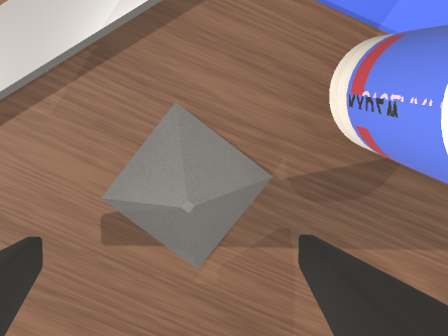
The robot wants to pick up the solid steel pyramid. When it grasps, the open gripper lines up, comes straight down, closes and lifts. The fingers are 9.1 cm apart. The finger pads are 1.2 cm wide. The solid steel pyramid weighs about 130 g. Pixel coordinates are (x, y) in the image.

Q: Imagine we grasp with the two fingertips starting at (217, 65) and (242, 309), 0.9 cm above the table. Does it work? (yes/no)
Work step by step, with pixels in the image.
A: Way in: clear.
The fingers overlap it by 0.6 cm from their tips.
They meet a corner or a slope.
That's too steep for friction to hold.
Answer: no
